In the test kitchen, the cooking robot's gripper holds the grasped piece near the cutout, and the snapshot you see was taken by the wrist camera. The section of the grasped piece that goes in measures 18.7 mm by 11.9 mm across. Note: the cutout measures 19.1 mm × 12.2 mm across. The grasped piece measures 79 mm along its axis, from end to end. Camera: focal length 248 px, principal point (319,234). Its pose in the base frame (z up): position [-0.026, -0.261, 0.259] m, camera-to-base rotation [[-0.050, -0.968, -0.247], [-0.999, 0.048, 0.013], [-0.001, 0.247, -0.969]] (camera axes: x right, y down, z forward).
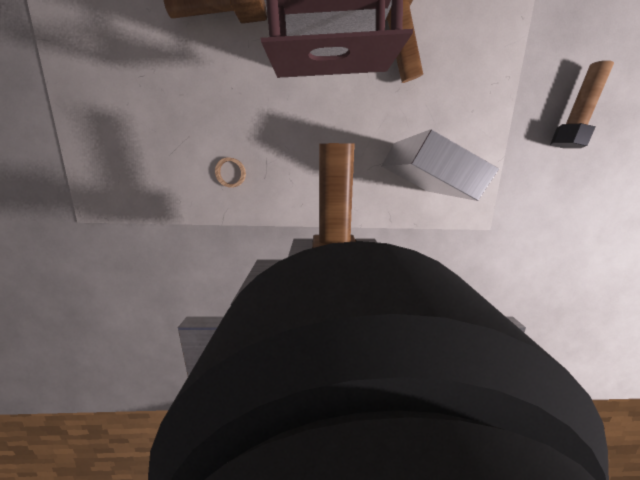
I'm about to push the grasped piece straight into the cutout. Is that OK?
Not yet. Swing the grasped piece's tail end 3° right and 3° toward the camera, pivoting on its leading end. Shift the grasped piece 2.3 mm left and 1.4 mm away from the camera. Then slide it straight in.
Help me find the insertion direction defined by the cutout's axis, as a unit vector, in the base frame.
[1.00, 0.00, 0.00]
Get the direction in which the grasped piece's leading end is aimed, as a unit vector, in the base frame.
[1.00, -0.05, 0.06]
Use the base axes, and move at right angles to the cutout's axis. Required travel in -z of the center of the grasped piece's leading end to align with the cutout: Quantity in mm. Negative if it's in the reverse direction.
1.5
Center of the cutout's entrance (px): (329,54)
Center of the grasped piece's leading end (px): (336,143)
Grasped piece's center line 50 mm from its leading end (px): (334,233)
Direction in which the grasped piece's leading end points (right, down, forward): [0.00, -0.95, -0.30]
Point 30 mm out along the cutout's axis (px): (331,119)
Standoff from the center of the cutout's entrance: 42.1 mm
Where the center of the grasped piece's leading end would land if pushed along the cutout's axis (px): (333,52)
